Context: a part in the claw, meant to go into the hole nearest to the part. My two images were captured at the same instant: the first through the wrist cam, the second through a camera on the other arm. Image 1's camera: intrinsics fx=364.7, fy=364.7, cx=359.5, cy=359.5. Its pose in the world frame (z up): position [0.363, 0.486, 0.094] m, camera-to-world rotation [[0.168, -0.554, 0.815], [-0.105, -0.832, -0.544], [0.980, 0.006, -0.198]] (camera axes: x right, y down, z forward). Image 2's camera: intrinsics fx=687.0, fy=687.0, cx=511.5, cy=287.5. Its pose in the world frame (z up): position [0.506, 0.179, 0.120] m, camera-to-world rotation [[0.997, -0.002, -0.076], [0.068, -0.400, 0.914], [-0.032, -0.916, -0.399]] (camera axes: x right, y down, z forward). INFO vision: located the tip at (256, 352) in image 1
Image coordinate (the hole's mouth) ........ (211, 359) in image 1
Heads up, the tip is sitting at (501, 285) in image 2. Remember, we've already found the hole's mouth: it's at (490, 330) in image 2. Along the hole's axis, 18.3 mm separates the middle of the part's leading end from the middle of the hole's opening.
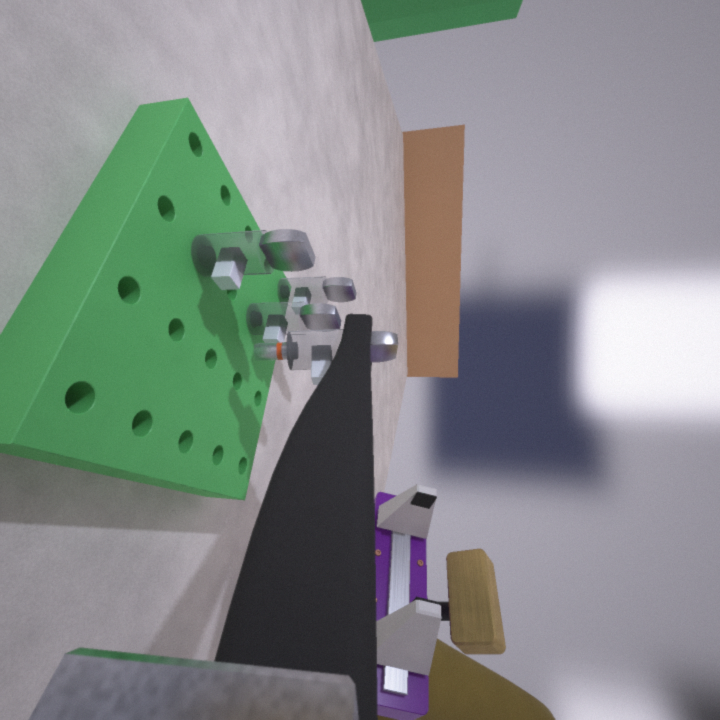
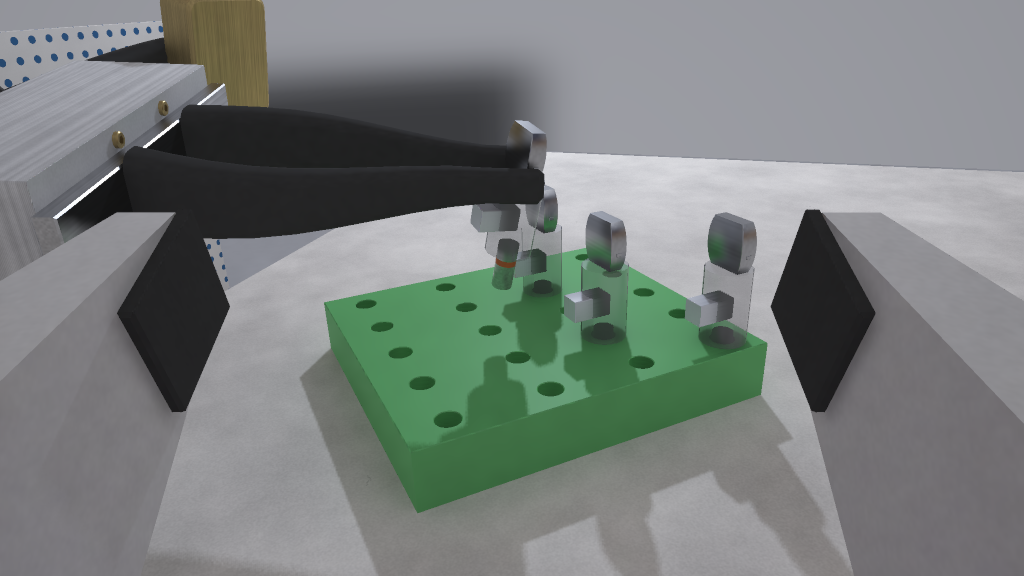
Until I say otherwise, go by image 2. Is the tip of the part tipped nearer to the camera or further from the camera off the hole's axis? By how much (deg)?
6° further
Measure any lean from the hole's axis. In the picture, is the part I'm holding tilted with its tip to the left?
Yes
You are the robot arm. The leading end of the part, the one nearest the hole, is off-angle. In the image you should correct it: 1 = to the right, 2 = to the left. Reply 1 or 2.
1
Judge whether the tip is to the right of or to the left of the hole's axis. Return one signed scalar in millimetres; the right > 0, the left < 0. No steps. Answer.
5.0
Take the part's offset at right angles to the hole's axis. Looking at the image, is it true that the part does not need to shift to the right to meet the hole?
Yes
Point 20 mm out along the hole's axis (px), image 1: (255, 359)
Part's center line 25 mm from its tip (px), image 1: (315, 349)
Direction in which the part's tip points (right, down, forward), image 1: [-1.00, 0.04, -0.01]
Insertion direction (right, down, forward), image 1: [-0.98, -0.01, 0.20]
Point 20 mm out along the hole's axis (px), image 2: (487, 281)
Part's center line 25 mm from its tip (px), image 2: (512, 223)
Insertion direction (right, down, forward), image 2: [0.03, 0.92, 0.40]
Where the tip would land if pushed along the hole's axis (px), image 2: (503, 329)
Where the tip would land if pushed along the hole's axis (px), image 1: (217, 352)
